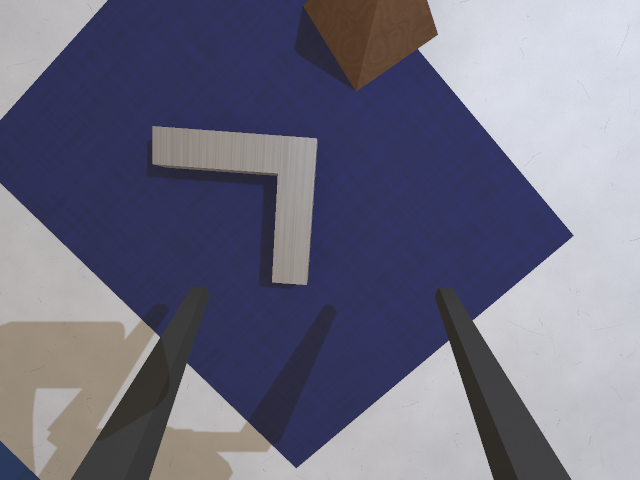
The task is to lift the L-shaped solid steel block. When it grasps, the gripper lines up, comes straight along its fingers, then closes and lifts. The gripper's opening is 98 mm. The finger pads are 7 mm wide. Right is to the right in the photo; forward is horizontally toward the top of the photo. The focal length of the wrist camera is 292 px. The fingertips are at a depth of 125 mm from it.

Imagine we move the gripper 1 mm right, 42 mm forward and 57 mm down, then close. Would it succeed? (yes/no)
yes
